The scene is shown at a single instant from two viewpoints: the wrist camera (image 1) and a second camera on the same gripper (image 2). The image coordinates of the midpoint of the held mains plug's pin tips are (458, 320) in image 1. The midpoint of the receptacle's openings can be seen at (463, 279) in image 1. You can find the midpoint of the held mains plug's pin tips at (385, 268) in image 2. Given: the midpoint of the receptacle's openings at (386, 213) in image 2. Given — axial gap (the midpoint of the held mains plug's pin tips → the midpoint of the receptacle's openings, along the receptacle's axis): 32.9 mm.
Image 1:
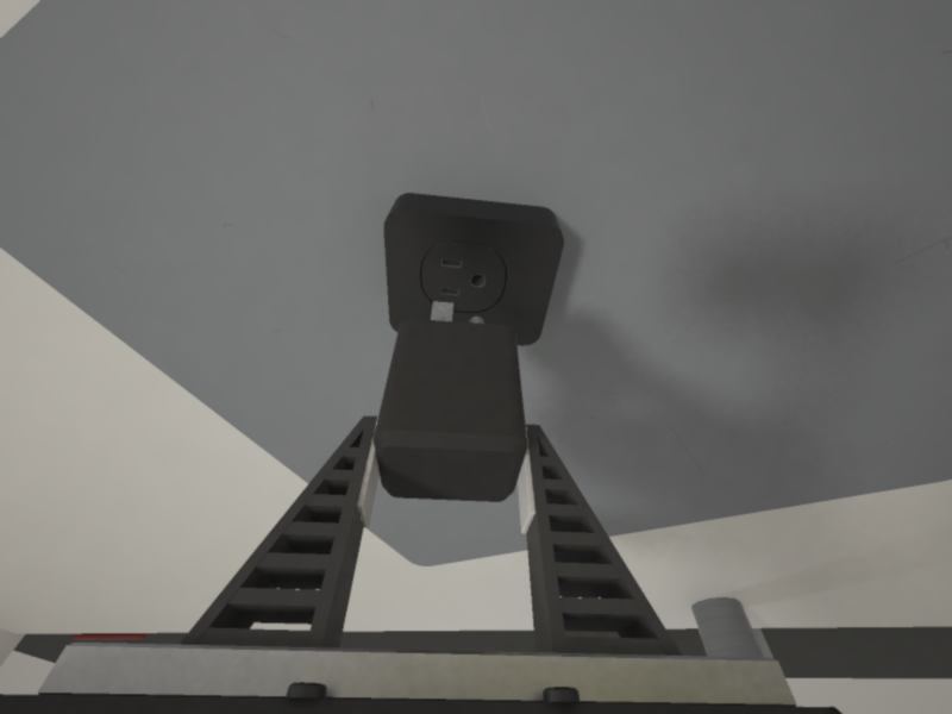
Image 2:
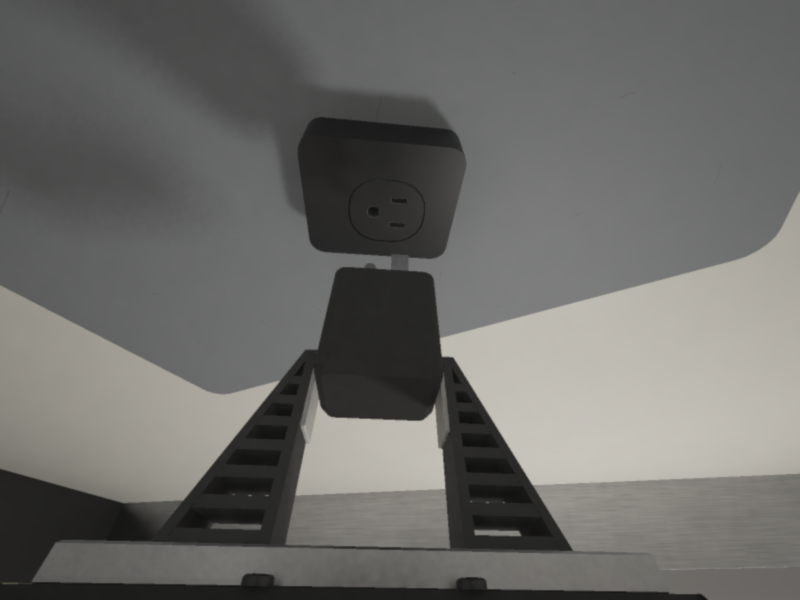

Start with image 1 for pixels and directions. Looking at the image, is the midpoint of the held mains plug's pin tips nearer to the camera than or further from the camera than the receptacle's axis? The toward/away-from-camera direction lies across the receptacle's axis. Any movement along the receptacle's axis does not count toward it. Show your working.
Image 1: tip at (458, 320), receptacle at (463, 279)
Image 2: tip at (385, 268), receptacle at (386, 213)
Let g be the gap along the axis, d the offset away from image 1's camera, and s the offset to the right in image 1
s ≈ -0.2 mm
In image 1 it looks 13.3 mm out along the axis: 0.49 g + 0.87 d = 13.3
In image 2 it looks 20.7 mm out along the axis: 0.54 g - 0.84 d - 0.05 s = 20.7
Solving: g = 33.1 mm, d = -3.4 mm
Answer: Nearer
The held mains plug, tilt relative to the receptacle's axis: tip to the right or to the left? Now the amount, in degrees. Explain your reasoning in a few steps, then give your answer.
Tip at (458, 320)
50 mm back along its center line: (450, 453)
If it were straight, that would be at (445, 445)
The difference has a component of 5.5 px to the right
At about 4.3 px/mm, that's 5.5 / 4.3 = 1.3 mm
Its back end leans asin(1.3 / 50) = 1° that way, so its tip points to the left
Answer: Left, 1°
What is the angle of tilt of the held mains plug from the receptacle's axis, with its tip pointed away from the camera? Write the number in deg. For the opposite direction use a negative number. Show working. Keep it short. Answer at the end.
Tip at (458, 320)
50 mm back along its center line: (450, 453)
If it were straight, that would be at (445, 445)
The difference has a component of 8.0 px further from the camera
At about 2.59 px/mm, that's 8.0 / 2.59 = 3.1 mm
Its back end leans asin(3.1 / 50) = 4° that way, so its tip points nearer to the camera
Answer: -4
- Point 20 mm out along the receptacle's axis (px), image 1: (460, 307)
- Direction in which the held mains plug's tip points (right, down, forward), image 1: [0.01, -0.70, 0.72]
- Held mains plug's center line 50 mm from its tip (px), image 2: (378, 380)
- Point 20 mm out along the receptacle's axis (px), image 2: (386, 240)
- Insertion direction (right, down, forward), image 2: [-0.01, -0.74, 0.67]
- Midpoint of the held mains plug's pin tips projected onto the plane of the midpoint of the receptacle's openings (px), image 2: (386, 219)
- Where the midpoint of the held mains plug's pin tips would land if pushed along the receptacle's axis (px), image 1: (463, 271)
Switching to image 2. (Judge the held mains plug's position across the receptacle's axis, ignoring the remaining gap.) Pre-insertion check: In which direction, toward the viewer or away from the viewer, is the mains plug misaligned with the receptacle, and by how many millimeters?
Away from the viewer, 3.3 mm
